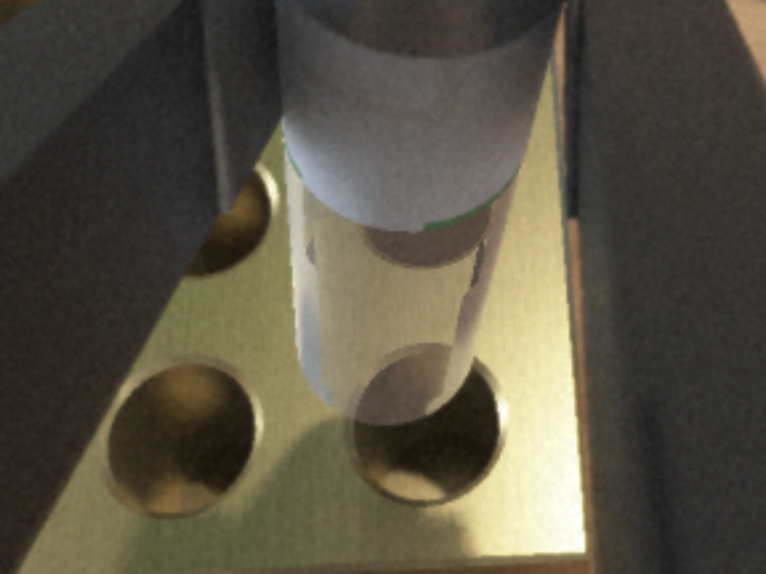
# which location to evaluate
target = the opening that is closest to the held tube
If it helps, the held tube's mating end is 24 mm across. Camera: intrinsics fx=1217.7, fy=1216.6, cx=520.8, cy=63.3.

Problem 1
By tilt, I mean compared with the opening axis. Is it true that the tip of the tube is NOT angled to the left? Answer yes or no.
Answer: no
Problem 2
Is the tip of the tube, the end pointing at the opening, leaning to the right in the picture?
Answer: No
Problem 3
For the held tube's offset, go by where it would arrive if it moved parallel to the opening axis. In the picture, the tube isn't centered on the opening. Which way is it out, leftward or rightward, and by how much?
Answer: Leftward, 2.4 mm
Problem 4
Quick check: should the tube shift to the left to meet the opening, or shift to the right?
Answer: It should shift to the right.
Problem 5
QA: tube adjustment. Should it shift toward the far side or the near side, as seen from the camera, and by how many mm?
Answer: Far side, 1.6 mm
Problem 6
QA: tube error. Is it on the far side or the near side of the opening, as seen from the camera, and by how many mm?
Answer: Near side, 1.6 mm
